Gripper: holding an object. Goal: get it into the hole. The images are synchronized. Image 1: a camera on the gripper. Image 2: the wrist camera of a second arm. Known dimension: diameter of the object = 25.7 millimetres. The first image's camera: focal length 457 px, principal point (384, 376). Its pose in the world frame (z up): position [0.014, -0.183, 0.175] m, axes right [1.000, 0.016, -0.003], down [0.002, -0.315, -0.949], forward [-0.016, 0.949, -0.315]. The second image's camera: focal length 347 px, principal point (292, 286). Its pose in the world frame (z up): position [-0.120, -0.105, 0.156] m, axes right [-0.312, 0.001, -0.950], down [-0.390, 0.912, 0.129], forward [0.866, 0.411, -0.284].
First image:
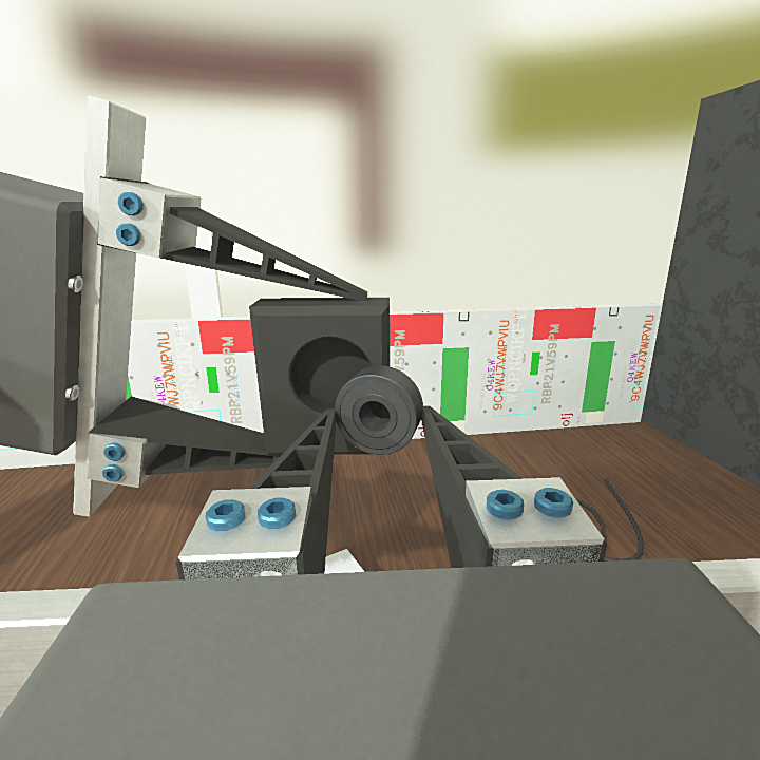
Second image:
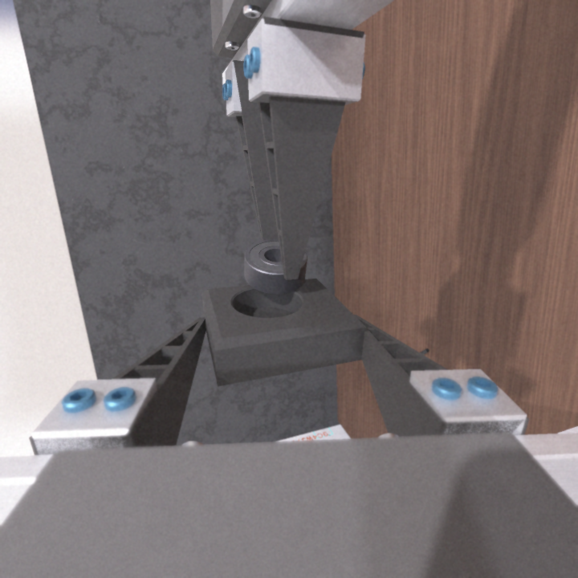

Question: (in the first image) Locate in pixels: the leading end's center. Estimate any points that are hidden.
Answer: (383, 404)

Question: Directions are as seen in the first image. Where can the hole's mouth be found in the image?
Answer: (331, 378)

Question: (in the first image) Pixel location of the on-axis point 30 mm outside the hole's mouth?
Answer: (317, 419)

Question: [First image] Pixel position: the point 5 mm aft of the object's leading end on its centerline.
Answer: (378, 410)

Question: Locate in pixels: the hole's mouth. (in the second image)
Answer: (267, 300)

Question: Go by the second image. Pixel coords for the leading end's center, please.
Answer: (275, 274)

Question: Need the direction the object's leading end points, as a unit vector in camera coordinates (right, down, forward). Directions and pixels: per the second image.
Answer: [-0.08, 0.78, 0.62]

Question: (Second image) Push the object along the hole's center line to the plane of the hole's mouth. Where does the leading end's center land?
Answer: (274, 282)

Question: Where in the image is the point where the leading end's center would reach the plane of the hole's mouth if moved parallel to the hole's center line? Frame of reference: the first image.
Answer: (383, 400)

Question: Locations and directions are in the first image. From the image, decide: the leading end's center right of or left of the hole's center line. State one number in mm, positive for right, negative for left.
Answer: 17.5

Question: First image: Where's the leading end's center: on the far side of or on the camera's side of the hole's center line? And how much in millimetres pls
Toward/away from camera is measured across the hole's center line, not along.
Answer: Far side, 4.2 mm

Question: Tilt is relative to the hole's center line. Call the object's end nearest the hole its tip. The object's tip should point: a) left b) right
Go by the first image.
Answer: a

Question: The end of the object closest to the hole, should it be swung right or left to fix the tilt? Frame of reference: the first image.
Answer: It should be swung left.

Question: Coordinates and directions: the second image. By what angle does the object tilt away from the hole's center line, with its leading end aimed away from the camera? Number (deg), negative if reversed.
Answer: 15

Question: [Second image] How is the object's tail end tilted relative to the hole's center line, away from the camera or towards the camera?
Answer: Towards

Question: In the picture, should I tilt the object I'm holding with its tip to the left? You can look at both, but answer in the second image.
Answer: No

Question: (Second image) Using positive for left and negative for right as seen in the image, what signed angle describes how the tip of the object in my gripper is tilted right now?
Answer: 2°

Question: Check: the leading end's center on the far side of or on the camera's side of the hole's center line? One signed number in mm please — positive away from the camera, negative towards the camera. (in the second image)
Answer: 17.8

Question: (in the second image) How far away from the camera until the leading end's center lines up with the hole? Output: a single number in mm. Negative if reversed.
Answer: -17.8
